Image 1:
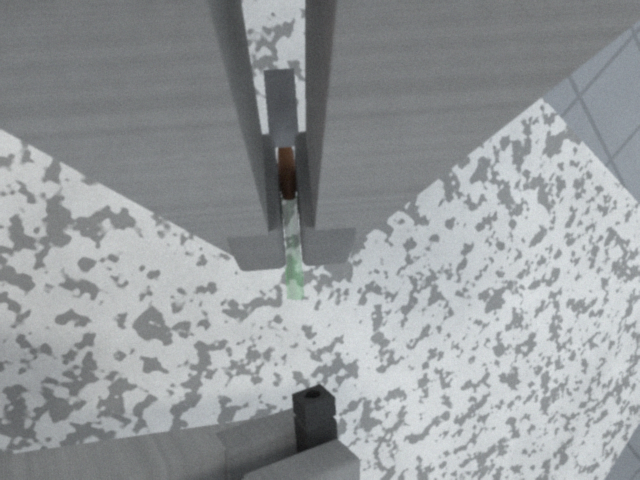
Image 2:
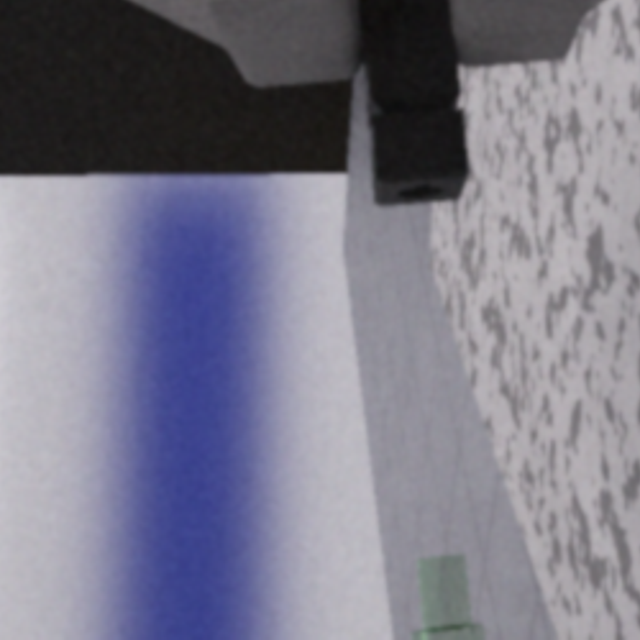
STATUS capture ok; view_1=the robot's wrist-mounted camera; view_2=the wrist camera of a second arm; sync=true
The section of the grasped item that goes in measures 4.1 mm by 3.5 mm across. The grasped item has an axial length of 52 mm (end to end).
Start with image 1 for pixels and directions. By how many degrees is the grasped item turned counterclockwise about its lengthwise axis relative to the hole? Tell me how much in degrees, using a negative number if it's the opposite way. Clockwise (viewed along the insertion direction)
-25
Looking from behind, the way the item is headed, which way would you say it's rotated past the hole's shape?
Clockwise.
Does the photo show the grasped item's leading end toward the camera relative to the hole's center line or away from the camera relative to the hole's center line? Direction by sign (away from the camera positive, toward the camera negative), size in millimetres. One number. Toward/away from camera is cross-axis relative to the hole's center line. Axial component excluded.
-2.4
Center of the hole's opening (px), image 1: [313, 394]
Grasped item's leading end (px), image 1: [297, 297]
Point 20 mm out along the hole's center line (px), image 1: [307, 322]
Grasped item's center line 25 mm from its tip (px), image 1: [288, 194]
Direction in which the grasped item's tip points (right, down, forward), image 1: [0.06, 0.97, 0.25]
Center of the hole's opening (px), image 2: [421, 192]
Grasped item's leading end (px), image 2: [441, 556]
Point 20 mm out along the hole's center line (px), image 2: [445, 444]
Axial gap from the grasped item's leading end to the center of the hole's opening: 27.9 mm
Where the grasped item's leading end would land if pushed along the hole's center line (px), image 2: [407, 184]
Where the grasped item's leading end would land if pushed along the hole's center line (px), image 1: [305, 400]
